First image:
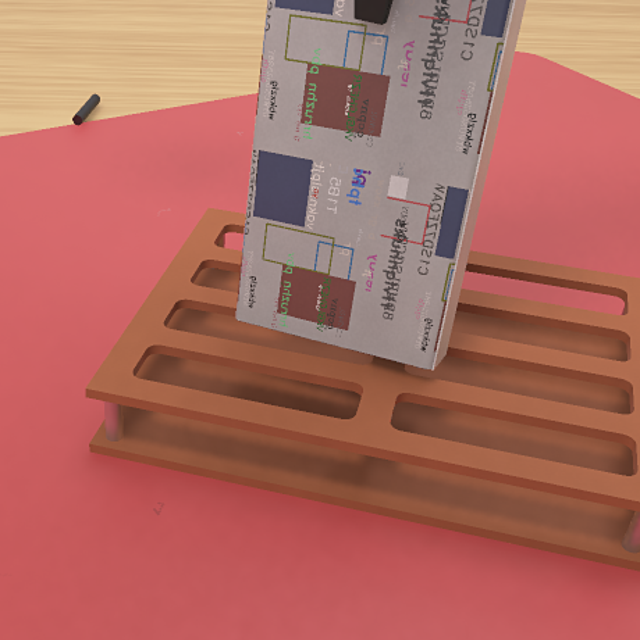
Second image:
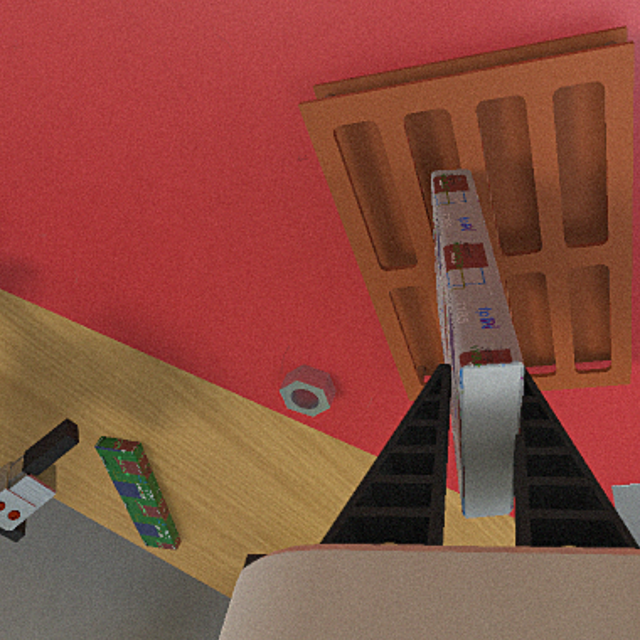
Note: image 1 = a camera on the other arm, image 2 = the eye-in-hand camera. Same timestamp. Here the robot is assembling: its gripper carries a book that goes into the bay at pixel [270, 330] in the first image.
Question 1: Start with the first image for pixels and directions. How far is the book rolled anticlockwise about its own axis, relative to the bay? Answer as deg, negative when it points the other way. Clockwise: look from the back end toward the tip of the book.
-11
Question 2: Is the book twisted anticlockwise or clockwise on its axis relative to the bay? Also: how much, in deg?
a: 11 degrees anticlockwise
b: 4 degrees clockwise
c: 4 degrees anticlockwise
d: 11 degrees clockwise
d
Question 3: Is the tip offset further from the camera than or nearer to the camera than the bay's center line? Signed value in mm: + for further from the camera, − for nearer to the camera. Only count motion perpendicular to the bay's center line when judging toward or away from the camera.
-3.4
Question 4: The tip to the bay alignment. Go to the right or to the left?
left
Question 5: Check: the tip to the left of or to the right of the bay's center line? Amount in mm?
19.5 mm right
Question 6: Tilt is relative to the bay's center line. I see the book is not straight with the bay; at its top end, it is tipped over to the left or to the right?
It is tipped to the right.
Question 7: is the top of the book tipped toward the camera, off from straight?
no
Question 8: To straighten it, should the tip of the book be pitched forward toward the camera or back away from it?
The tip should be pitched back away from the camera.
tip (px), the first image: [338, 336]
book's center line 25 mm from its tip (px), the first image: [352, 250]
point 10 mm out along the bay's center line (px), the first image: [273, 300]
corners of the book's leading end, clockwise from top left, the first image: [232, 319], [254, 304], [446, 353], [432, 371]
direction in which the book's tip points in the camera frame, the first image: [-0.08, 0.85, 0.52]
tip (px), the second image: [453, 242]
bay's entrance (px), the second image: [443, 193]
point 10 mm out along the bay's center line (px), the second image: [440, 206]
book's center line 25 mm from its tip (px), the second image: [458, 275]
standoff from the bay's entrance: 2.5 mm
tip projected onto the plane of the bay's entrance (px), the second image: [453, 239]
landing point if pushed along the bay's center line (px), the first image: [337, 343]
